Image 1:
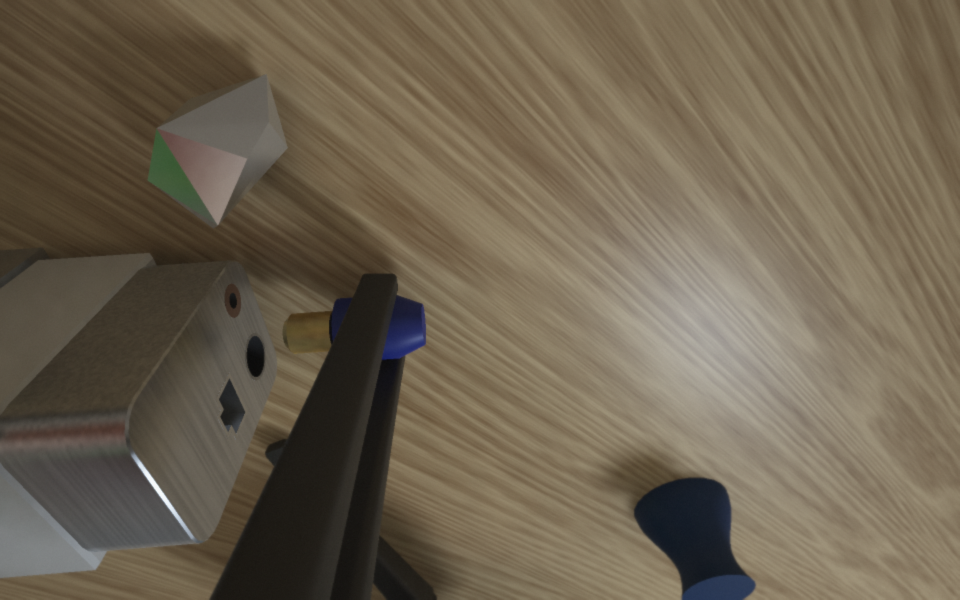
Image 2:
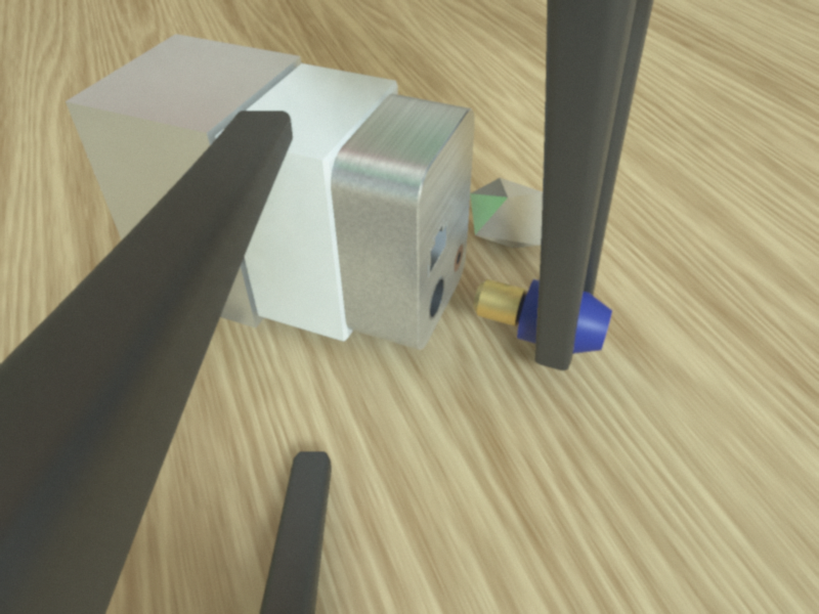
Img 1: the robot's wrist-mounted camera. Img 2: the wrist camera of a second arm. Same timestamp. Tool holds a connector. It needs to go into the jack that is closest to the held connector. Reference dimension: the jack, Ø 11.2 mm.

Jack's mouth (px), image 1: (255, 356)
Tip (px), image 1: (287, 334)
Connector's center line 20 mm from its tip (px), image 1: (363, 328)
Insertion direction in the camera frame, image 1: [-1.00, 0.07, -0.03]
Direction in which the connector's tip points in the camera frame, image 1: [-1.00, 0.07, -0.03]
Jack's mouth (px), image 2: (436, 298)
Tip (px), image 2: (477, 296)
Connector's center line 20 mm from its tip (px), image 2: (547, 314)
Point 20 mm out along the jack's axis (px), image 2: (506, 317)
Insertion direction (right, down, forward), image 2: [-0.93, -0.26, 0.26]
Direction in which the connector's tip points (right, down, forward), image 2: [-0.93, -0.26, 0.26]
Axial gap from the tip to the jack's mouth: 10.0 mm
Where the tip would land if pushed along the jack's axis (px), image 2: (444, 287)
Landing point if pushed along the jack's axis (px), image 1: (250, 336)

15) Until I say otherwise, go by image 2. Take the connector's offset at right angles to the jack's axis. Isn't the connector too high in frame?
Yes

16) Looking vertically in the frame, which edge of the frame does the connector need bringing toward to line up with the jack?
The bottom edge

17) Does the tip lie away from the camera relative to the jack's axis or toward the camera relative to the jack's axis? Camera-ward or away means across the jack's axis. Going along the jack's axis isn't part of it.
Away

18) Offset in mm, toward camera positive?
-5.0 mm

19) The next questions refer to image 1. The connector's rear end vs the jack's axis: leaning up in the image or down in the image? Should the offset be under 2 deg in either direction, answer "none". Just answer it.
none
